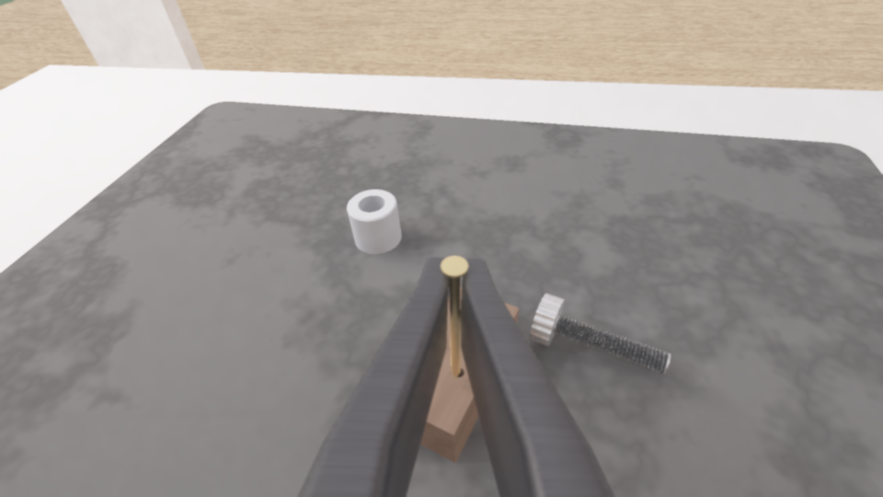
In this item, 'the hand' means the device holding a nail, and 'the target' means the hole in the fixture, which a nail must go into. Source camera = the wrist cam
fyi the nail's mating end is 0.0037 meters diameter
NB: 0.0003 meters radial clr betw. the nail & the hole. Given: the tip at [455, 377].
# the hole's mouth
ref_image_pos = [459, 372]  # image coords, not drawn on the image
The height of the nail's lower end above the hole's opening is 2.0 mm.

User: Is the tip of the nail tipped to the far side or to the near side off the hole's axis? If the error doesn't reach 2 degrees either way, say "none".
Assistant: none
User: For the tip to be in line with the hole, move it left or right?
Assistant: Right
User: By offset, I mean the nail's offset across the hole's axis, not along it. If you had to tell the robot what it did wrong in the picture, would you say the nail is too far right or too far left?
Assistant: I'd say it's too far left.
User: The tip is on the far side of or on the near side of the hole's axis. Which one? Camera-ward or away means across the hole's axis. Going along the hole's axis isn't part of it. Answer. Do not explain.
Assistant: Near side
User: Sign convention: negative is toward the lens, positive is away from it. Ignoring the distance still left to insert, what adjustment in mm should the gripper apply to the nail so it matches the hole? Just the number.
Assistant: 3
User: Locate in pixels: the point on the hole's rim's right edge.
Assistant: [464, 372]
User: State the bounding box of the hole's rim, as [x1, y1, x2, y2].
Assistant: [453, 368, 464, 377]
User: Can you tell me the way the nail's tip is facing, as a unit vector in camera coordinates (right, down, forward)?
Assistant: [0.03, 0.71, 0.71]
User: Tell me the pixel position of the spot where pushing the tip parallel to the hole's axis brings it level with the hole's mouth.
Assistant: [455, 380]
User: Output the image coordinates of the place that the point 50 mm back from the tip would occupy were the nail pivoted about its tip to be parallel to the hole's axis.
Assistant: [451, 297]
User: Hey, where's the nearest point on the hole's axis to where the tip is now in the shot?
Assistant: [459, 370]
